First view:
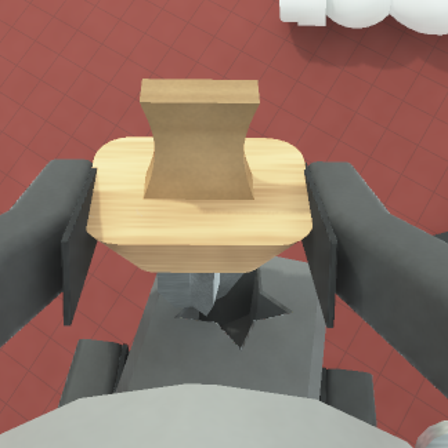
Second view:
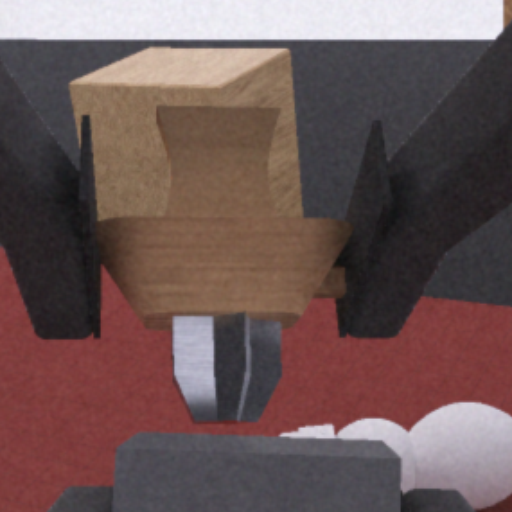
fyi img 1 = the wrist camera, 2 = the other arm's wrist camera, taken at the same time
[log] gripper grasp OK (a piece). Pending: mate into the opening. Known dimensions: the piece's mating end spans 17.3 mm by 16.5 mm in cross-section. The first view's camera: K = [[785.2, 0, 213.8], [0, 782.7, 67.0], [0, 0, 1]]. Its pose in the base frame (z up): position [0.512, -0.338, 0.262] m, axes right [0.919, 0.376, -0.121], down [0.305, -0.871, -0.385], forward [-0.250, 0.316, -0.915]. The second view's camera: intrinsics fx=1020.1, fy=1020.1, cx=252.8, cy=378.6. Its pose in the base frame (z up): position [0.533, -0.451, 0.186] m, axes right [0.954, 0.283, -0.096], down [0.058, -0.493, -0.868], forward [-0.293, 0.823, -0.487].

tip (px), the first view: (197, 295)
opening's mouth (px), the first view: (231, 299)
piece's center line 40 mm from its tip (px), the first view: (199, 130)
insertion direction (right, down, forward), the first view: [-0.08, 0.85, 0.52]
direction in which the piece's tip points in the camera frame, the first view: [-0.02, 0.85, 0.53]
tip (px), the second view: (222, 422)
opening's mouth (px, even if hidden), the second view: (266, 448)
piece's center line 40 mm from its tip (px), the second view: (218, 164)
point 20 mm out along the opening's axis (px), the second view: (271, 320)
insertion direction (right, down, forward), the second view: [-0.04, 0.99, -0.13]
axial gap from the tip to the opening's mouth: 0.35 cm
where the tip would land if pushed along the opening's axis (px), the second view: (221, 445)
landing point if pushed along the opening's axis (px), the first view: (196, 307)
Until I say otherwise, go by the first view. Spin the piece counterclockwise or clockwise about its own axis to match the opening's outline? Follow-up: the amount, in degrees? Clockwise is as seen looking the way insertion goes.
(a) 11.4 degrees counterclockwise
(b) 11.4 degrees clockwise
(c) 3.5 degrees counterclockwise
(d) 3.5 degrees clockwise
b
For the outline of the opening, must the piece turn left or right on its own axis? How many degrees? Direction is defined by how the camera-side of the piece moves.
left, 11.4 degrees
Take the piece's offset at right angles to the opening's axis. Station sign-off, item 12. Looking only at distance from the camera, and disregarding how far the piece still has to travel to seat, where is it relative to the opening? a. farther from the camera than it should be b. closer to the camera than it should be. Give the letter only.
b
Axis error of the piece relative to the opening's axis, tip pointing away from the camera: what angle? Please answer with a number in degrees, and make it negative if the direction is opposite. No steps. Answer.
+1.0
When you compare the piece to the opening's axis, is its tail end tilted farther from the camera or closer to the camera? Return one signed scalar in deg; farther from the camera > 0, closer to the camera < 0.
-1.0
